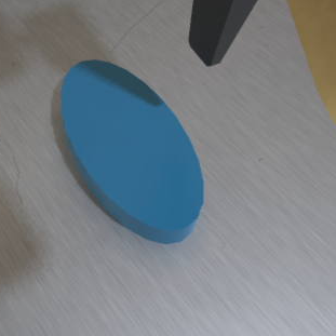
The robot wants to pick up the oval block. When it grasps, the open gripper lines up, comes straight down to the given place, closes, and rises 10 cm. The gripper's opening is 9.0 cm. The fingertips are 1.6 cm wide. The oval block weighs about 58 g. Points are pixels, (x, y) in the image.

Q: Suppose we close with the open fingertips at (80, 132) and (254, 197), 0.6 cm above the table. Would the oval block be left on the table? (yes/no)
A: yes
